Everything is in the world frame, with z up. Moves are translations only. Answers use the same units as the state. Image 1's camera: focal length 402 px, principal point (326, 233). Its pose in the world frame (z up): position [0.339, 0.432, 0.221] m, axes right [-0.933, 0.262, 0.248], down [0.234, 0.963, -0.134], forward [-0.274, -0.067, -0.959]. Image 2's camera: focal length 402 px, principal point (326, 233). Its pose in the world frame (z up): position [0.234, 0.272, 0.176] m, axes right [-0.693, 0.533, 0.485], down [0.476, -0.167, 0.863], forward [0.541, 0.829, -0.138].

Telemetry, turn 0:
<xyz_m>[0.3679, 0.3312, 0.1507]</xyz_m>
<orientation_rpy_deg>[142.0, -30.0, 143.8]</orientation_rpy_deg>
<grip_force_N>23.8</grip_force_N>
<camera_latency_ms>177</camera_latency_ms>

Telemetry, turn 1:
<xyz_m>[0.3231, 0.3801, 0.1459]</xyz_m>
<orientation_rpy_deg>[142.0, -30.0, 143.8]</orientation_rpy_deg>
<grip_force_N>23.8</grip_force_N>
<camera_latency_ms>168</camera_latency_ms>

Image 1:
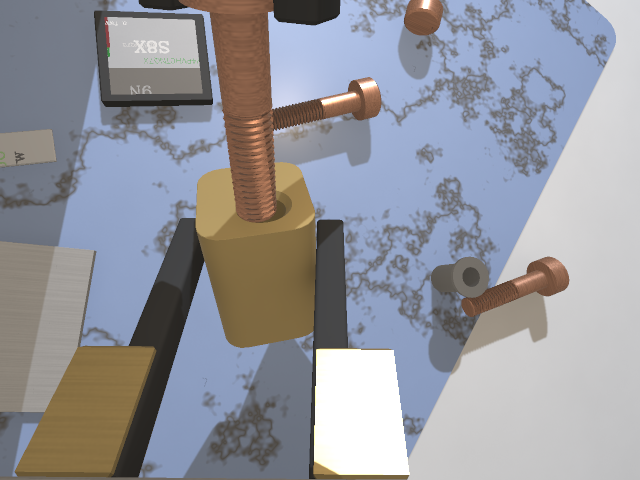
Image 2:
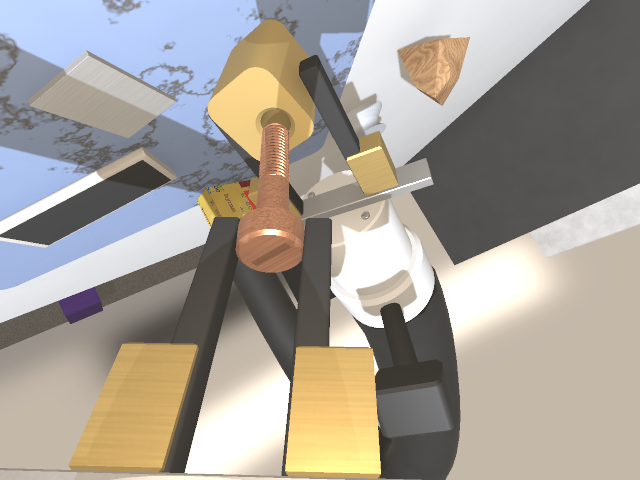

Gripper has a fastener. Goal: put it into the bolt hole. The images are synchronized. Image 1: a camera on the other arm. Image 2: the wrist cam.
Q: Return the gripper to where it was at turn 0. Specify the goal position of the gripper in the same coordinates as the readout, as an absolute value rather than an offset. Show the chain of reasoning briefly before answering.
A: Now at [0.3231, 0.3801, 0.1459]
Move by [0.0448, -0.0489, 0.0048]
x: 0.3231 + 0.0448 = 0.3679
y: 0.3801 - 0.0489 = 0.3312
z: 0.1459 + 0.0048 = 0.1507
So: [0.3679, 0.3312, 0.1507]
